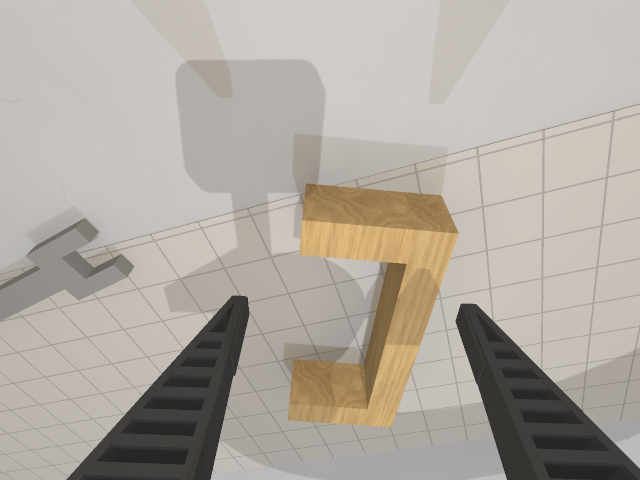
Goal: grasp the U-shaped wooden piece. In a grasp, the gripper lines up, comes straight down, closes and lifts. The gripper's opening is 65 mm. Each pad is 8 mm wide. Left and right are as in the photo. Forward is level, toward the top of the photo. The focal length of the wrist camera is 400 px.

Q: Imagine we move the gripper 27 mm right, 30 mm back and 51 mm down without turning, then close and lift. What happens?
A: It's held firmly, and lifts cleanly.

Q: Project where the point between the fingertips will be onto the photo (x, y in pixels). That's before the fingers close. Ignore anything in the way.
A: (403, 275)

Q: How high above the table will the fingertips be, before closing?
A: 13 mm
